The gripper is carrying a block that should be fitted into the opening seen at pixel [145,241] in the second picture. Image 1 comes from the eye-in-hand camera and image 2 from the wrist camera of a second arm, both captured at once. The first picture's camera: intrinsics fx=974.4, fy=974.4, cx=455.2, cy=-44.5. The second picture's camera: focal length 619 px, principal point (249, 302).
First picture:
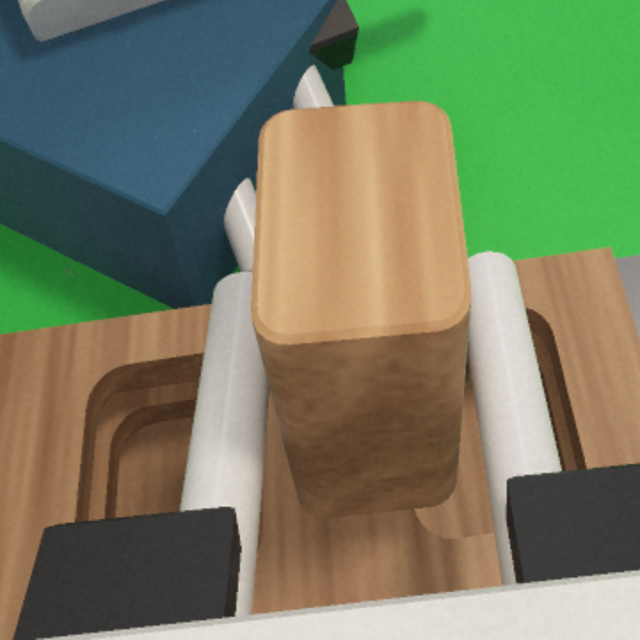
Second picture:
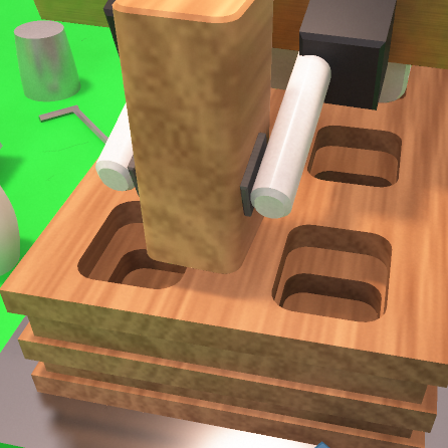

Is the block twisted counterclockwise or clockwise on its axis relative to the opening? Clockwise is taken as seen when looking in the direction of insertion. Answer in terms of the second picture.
clockwise

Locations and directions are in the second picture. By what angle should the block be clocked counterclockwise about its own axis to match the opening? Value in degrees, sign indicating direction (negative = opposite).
4

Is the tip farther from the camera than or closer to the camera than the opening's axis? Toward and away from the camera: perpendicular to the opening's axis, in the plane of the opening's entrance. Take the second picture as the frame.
closer

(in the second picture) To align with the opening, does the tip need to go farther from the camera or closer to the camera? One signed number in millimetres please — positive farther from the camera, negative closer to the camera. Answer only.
7

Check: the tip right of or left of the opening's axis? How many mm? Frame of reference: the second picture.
right, 16 mm

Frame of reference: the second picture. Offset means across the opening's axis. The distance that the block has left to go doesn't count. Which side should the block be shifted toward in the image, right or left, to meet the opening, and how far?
Left, 16 mm
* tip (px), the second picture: (209, 231)
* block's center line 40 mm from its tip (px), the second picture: (201, 65)
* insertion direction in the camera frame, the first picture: [-0.03, 0.72, 0.70]
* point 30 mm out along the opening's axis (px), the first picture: (499, 324)
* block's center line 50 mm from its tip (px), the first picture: (360, 227)
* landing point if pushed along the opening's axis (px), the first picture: (375, 424)
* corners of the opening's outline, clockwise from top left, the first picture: (390, 324), (545, 301), (598, 513), (418, 546)
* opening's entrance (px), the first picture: (487, 413)
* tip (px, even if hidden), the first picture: (374, 407)
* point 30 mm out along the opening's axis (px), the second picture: (129, 132)
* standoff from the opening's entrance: 7 mm
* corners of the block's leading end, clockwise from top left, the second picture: (188, 192), (266, 206), (234, 276), (146, 258)
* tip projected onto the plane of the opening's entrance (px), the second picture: (210, 253)
